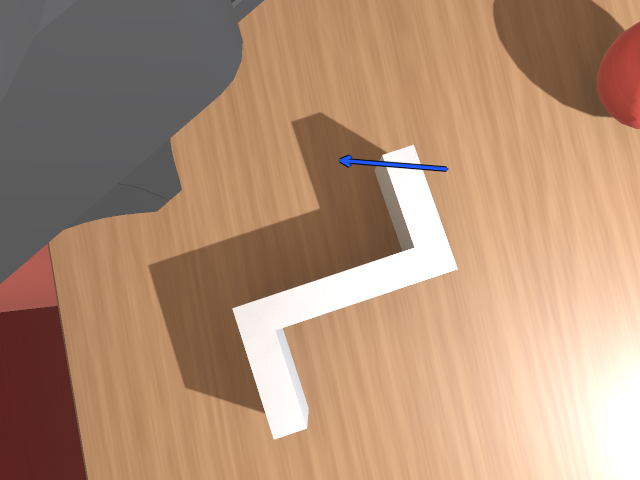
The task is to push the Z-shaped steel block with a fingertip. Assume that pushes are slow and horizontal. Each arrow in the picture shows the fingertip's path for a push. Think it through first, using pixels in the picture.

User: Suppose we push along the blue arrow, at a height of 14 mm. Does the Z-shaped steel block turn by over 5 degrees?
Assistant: Center of mass: [343, 287]
Path: [445, 169] to [341, 160]
Looking along the push, its line passes 70 mm right of the center of mass.
Pushing on the right turns it counterclockwise.
Answer: Yes
